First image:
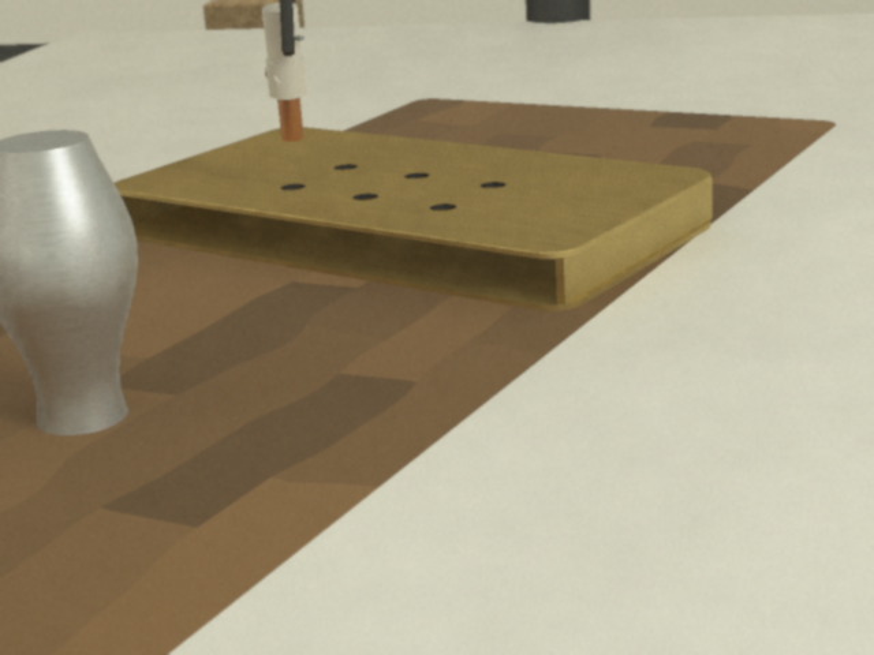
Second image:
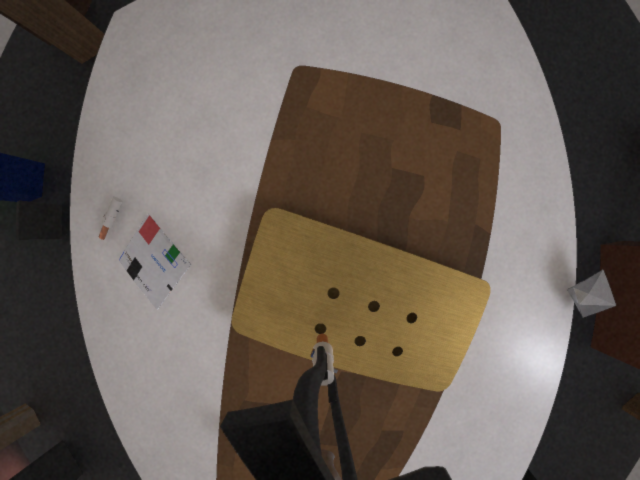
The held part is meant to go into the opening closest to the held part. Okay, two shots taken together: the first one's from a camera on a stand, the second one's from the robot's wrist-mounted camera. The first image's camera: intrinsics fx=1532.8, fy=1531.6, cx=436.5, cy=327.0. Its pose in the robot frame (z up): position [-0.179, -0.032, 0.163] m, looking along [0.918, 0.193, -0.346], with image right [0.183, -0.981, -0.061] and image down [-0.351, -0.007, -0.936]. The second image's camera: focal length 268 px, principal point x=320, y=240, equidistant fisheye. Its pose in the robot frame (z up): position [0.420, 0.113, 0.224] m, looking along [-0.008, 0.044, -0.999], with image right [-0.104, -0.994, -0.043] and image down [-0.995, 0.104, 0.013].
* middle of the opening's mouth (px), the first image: x=292, y=187
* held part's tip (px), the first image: x=292, y=138
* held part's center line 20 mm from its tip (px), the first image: x=287, y=85
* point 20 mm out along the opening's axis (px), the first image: x=287, y=133
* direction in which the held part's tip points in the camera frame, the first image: [0.05, 0.88, 0.47]
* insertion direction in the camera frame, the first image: [0.06, 0.94, 0.35]
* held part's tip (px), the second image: x=322, y=338
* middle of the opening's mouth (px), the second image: x=320, y=328
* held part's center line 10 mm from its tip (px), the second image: x=322, y=345
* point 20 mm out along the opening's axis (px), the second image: x=319, y=337
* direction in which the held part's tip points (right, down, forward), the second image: [-0.01, -0.14, 0.99]
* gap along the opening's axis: 18.6 mm
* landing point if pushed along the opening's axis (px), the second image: x=323, y=329
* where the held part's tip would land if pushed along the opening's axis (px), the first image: x=297, y=187
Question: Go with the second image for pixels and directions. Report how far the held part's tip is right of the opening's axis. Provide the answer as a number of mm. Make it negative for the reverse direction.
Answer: 2.2
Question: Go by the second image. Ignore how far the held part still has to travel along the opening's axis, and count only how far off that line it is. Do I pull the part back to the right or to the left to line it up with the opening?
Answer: left
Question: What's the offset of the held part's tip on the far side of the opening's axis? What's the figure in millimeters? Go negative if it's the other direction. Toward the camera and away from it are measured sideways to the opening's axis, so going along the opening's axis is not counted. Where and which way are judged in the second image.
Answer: 0.7
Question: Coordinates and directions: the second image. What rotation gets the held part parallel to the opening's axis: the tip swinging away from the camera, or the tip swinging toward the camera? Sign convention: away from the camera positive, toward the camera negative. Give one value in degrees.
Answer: 7
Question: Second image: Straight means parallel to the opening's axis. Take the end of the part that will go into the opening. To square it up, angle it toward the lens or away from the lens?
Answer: Away from the lens
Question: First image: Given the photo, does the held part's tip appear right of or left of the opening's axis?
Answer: right
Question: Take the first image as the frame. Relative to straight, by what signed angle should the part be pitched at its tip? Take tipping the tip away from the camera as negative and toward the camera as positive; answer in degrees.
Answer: +8°
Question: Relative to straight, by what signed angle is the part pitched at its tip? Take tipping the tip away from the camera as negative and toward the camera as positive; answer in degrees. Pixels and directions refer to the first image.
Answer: -8°
